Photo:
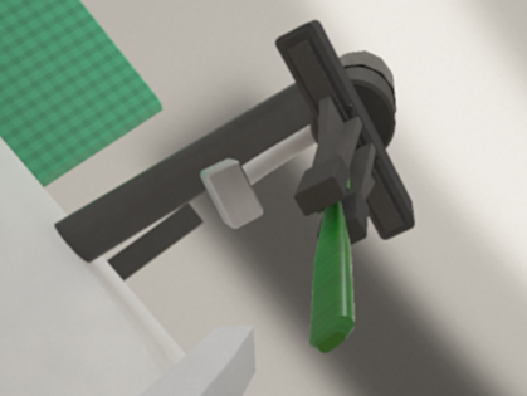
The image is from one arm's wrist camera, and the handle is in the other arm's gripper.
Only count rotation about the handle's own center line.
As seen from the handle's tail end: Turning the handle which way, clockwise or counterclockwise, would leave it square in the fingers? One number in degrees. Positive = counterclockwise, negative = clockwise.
15.5
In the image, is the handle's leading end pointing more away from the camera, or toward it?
Toward
